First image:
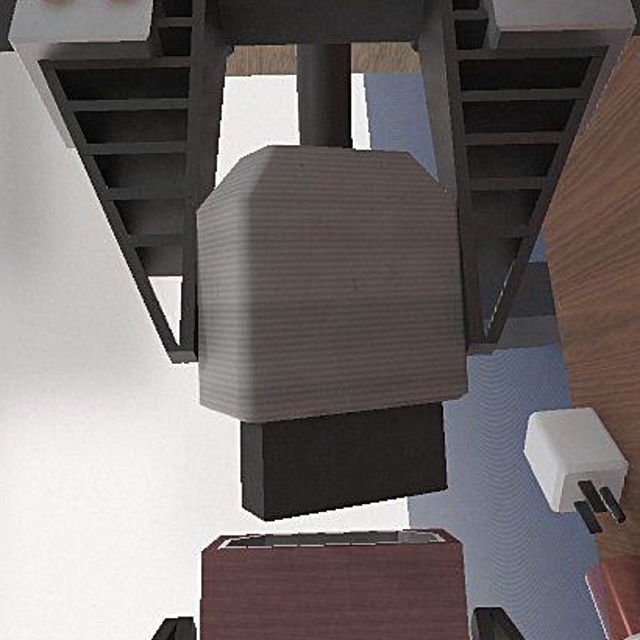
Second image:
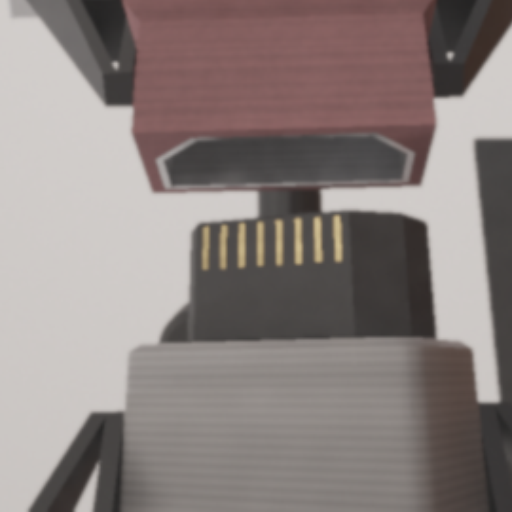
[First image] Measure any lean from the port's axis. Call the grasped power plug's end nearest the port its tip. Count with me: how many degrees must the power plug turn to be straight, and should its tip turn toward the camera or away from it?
10 degrees, toward the camera.

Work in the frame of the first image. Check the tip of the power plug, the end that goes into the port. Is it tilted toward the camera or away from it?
Away from it

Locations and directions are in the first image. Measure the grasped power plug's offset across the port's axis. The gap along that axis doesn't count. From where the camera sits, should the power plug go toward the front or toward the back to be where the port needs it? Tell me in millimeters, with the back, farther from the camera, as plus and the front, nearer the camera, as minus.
+3 mm

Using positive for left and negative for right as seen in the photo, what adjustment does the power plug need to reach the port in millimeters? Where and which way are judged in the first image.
+1 mm

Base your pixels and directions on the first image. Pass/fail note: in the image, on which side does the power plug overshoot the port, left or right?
Right

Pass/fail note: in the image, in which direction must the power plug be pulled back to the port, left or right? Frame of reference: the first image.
Left
